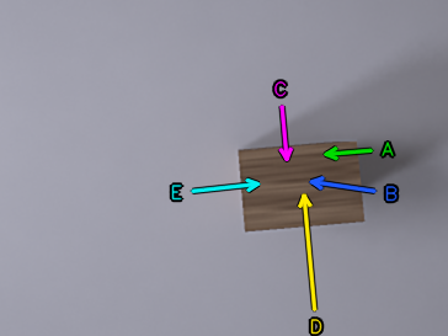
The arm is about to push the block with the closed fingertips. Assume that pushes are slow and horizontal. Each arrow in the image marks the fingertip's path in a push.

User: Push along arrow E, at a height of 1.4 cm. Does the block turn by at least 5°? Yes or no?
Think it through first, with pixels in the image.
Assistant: The push goes from [193, 191] to [257, 184].
In the image, it goes mostly right.
The center of mass is at [293, 180].
The push's line passes through the center of mass.
Pushing right, through the center of mass, slides it with almost no turn.
Answer: No
